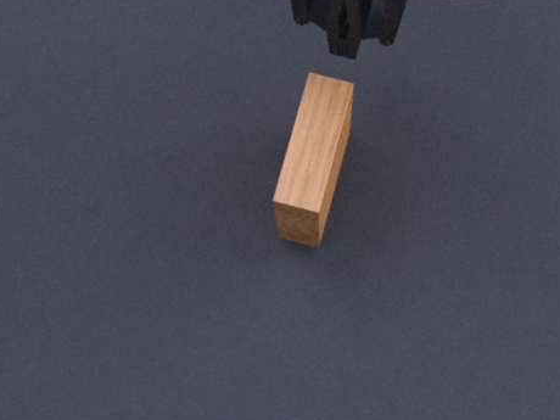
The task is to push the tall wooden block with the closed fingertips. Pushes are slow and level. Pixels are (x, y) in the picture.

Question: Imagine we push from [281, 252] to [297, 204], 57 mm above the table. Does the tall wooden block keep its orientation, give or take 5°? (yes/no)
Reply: yes
